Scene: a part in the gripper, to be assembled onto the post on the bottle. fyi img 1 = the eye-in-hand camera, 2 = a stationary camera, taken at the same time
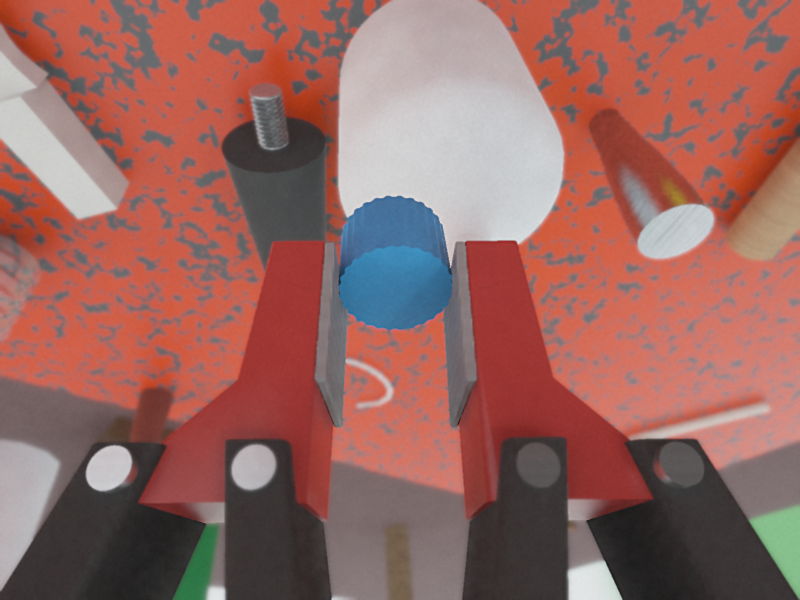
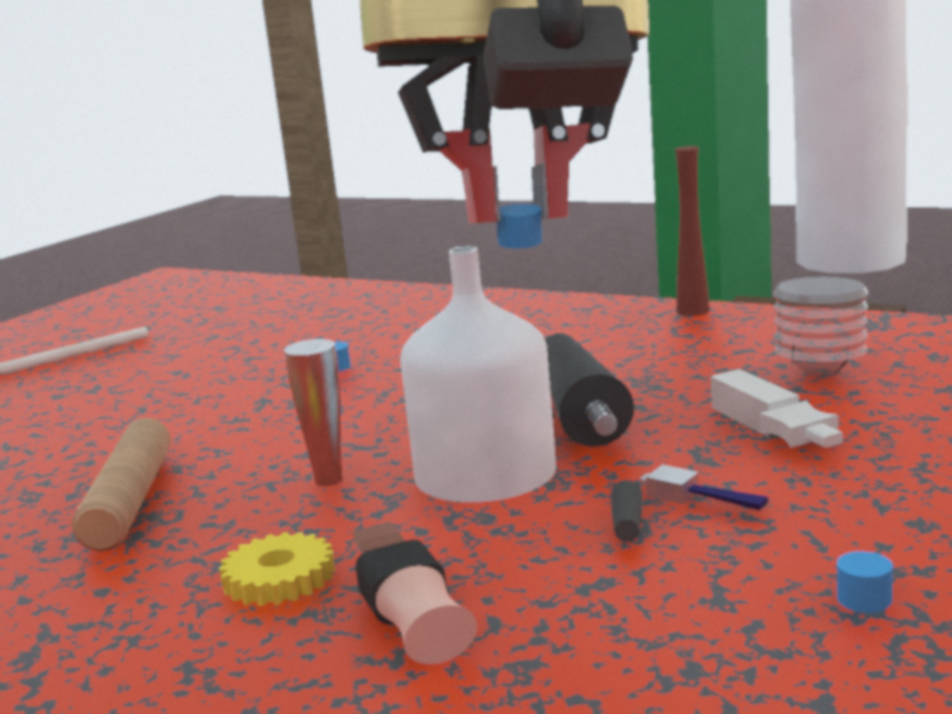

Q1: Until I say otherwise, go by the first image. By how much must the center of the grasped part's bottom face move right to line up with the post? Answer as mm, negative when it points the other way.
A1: 13.7
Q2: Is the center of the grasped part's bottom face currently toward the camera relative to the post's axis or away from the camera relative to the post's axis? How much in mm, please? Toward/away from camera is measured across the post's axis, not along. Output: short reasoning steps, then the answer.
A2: The first image: leading end at (393, 239), post at (478, 306)
The second image: leading end at (519, 241), post at (463, 249)
Let g be the gap along the axis, d the offset away from the first image's camera, and s the offset to the right in the first image
s ≈ -13.7 mm
In the first image it looks -14.0 mm out along the axis: 0.78 g + 0.62 d + 0.05 s = -14.0
In the second image it looks 0.9 mm out along the axis: 0.98 g + 0.21 d - 0.07 s = 0.9
Solving: g = 6.2 mm, d = -29.3 mm
=> toward, 29.3 mm
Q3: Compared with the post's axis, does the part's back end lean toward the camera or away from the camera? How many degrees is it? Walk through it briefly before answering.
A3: If it were straight, the part would be seen about 43° from end-on
It's seen about 37° from end-on
Its back end leans 43 - 37 = 6° toward the camera, so its leading end points away from the camera
=> toward, 6°
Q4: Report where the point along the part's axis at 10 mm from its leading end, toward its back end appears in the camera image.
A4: (395, 279)
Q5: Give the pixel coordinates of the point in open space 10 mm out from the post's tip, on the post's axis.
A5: (486, 343)
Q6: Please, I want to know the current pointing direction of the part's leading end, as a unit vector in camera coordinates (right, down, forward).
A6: [-0.05, -0.69, 0.72]
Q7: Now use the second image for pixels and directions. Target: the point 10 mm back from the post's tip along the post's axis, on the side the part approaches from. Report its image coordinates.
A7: (460, 225)
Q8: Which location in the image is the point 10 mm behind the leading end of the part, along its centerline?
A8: (518, 216)
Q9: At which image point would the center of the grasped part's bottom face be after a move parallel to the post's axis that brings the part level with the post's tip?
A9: (521, 257)
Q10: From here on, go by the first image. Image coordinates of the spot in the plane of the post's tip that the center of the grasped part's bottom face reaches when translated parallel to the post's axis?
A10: (390, 215)
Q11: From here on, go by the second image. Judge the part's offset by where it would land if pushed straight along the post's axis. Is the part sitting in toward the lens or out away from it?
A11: in
